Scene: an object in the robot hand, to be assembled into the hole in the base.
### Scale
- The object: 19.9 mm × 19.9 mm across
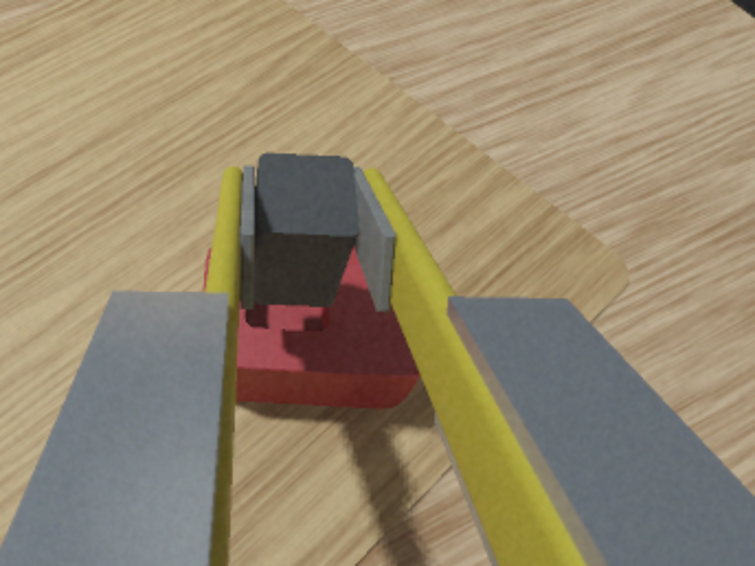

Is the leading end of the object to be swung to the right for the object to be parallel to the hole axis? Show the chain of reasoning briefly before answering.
Leading end at [290, 267]
30 mm back along its center line: [307, 193]
If it were straight, that would be at [302, 195]
The difference has a component of 4.7 px to the right
At about 4.98 px/mm, that's 4.7 / 4.98 = 0.9 mm
Its back end leans asin(0.9 / 30) = 2° that way, so its leading end points to the left
Answer: yes
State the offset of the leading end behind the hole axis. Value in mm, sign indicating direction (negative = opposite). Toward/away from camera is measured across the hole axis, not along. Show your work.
Leading end at [290, 267], hole at [287, 291]
Gap along the axis ≈ 19.6 mm
Pushed straight in, it lands at [284, 304]
Its miss has a component of 13.2 px toward the viewer
Scale that way ≈ 3.43 px/mm
Offset = 13.2 / 3.43 = 3.8 mm
Answer: -3.8
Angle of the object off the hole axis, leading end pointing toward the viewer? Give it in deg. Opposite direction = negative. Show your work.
Leading end at [290, 267]
30 mm back along its center line: [307, 193]
If it were straight, that would be at [302, 195]
The difference has a component of 3.1 px away from the viewer
At about 4.03 px/mm, that's 3.1 / 4.03 = 0.8 mm
Its back end leans asin(0.8 / 30) = 2° that way, so its leading end points toward the viewer
Answer: 2
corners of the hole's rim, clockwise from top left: [247, 253], [327, 257], [329, 332], [244, 327]
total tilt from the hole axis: 2 degrees
